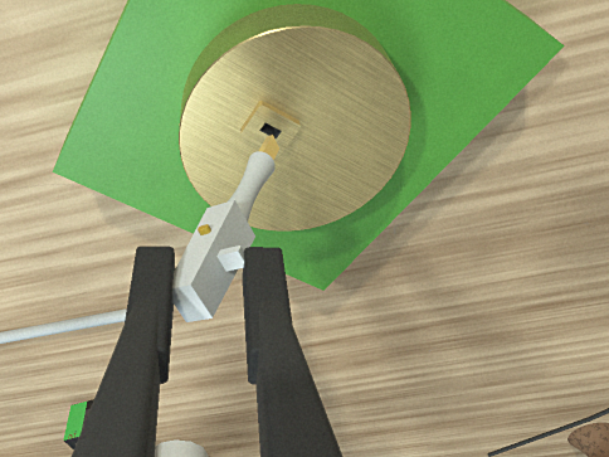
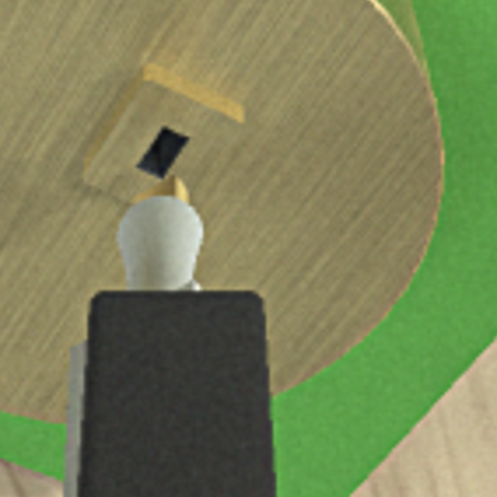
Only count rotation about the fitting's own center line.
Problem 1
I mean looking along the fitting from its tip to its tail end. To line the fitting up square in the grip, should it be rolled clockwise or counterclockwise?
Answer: Counterclockwise
